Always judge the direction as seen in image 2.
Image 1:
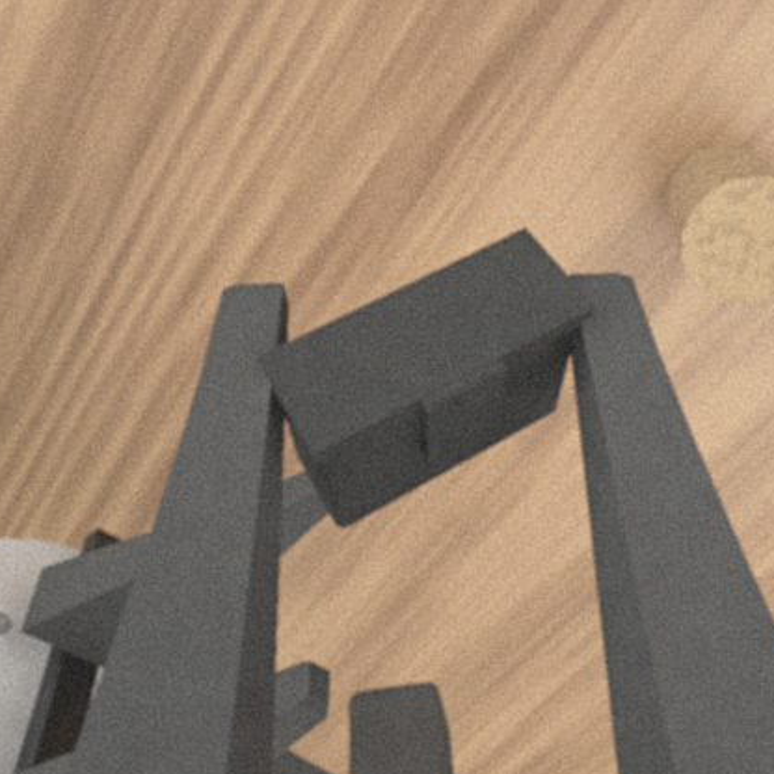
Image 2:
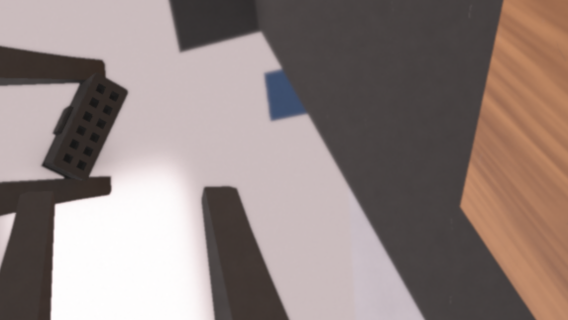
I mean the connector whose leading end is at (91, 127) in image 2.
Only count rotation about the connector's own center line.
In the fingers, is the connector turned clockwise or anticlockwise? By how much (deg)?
clockwise, 29°
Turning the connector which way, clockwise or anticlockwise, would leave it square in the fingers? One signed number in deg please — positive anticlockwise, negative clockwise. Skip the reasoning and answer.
29
